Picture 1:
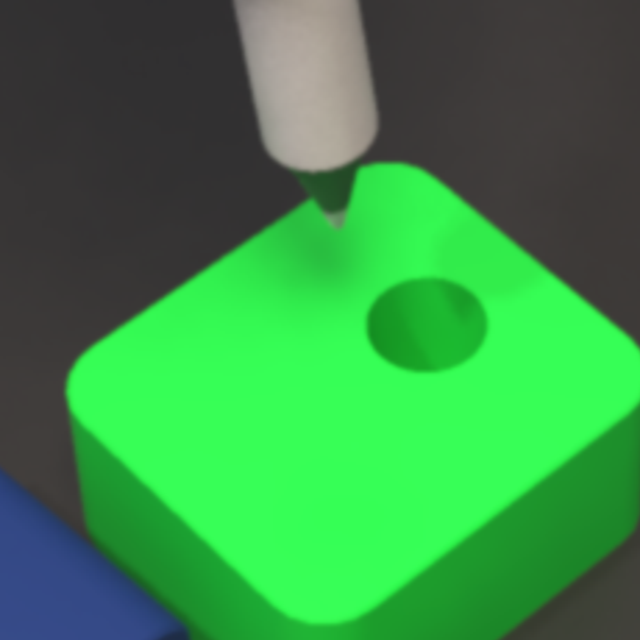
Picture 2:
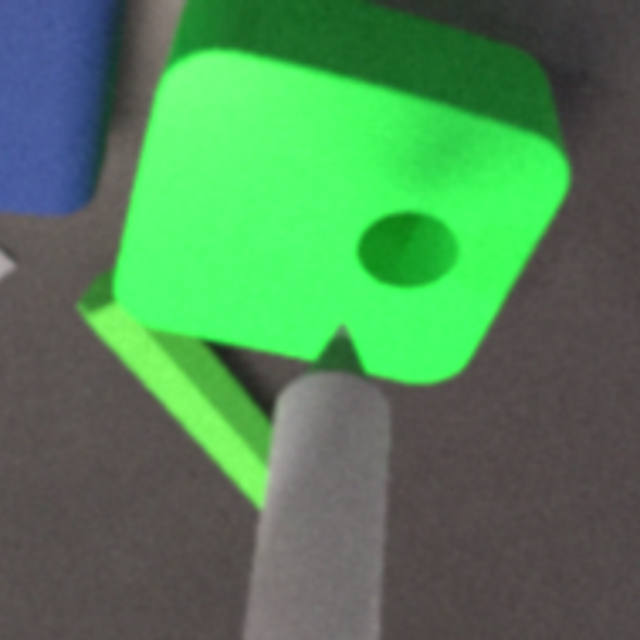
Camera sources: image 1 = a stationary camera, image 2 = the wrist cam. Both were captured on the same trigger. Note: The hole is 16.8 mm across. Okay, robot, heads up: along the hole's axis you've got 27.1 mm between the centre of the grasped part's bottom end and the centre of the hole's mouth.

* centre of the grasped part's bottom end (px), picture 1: (338, 224)
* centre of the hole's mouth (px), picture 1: (426, 324)
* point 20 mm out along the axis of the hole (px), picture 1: (424, 228)
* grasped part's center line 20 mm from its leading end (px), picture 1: (319, 121)
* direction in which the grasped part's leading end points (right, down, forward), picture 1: [0.09, 0.70, 0.71]
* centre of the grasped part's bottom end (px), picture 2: (342, 326)
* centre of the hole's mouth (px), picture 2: (407, 251)
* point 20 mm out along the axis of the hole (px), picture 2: (411, 330)
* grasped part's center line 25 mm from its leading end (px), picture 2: (330, 444)
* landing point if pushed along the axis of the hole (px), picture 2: (344, 216)
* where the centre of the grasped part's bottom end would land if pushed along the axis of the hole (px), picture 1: (344, 355)

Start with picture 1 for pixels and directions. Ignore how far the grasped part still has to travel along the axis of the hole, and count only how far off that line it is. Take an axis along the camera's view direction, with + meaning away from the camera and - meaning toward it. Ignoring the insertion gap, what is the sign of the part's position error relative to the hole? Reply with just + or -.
-

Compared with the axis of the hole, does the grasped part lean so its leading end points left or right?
right

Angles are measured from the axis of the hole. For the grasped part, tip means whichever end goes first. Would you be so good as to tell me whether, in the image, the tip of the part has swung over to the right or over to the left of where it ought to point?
It has swung 5° over to the right.

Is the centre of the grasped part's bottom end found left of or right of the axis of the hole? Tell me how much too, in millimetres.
11.3 mm left

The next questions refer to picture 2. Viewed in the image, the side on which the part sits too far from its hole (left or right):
Left

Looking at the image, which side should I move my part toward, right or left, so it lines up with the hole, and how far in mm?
Right, 9.9 mm
